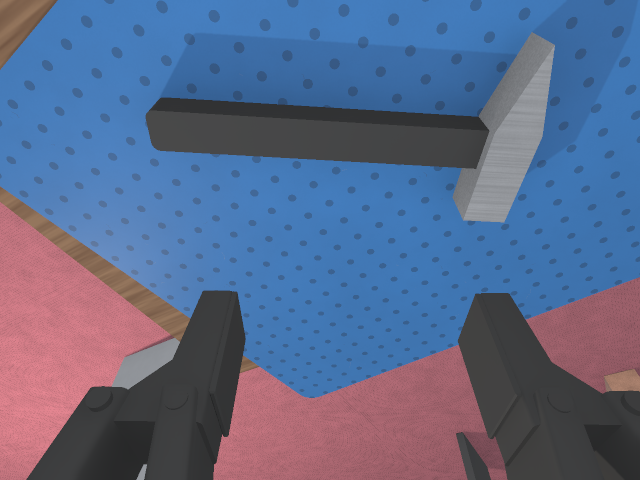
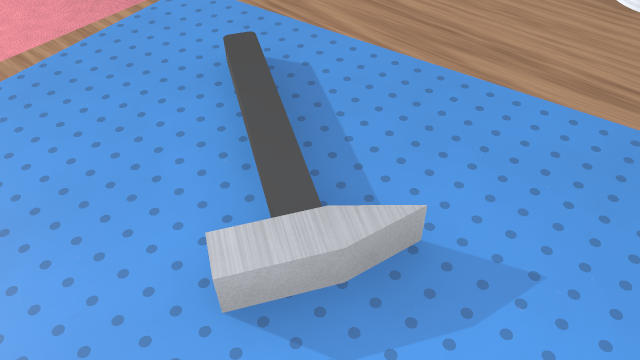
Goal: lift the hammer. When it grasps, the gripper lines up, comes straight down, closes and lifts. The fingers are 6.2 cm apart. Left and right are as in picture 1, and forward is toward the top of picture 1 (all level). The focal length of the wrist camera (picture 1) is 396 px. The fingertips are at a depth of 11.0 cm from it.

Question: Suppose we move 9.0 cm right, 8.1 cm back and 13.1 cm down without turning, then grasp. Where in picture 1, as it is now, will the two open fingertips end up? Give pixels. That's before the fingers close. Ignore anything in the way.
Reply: (423, 240) and (517, 241)

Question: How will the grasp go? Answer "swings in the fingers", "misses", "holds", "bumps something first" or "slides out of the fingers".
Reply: misses

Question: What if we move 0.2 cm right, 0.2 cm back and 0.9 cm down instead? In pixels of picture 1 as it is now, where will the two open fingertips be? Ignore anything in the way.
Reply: (254, 296) and (462, 298)

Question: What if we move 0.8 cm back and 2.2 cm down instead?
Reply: (255, 279) and (441, 281)

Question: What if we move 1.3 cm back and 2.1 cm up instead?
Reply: (235, 412) and (476, 414)

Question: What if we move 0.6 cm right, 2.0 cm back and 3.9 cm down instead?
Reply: (279, 270) and (440, 272)

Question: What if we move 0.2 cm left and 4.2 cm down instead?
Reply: (253, 223) and (426, 225)

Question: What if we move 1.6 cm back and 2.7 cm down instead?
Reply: (259, 285) and (434, 287)

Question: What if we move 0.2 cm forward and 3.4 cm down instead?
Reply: (256, 234) and (438, 236)

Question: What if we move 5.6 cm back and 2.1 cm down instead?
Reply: (267, 365) and (419, 366)
